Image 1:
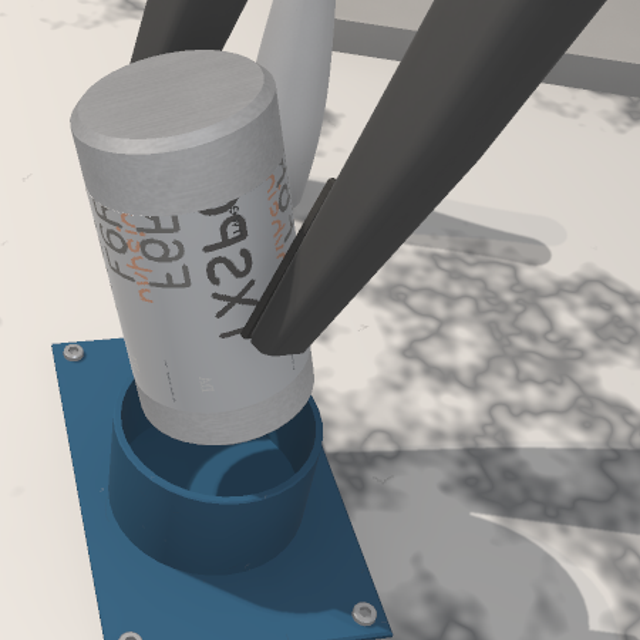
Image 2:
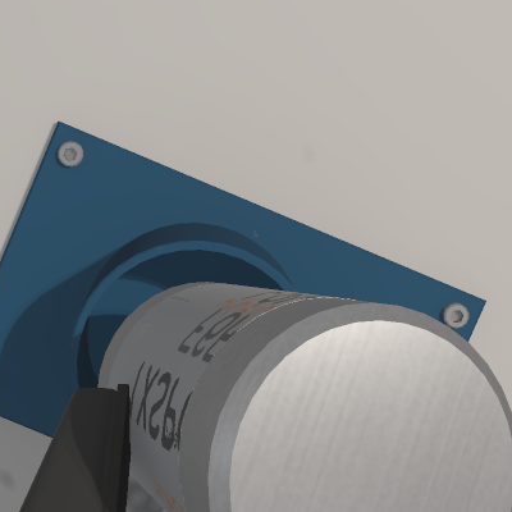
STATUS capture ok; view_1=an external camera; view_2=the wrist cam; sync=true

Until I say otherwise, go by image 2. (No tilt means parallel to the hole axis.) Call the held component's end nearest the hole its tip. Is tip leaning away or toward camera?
away
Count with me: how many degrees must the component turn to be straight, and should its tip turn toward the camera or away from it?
7 degrees, toward the camera.
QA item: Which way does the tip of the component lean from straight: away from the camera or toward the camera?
The tip leans 7° away from the camera.
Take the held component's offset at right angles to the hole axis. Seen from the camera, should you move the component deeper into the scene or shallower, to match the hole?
Shallower
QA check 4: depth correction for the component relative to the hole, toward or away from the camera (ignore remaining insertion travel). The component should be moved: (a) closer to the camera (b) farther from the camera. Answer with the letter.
a
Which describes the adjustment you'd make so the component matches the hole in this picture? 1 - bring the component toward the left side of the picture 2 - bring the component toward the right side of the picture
1
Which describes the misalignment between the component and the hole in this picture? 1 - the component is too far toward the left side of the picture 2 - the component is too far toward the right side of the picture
2
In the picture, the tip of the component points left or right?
left
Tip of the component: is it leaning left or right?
Left.
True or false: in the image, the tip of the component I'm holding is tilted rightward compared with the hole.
False
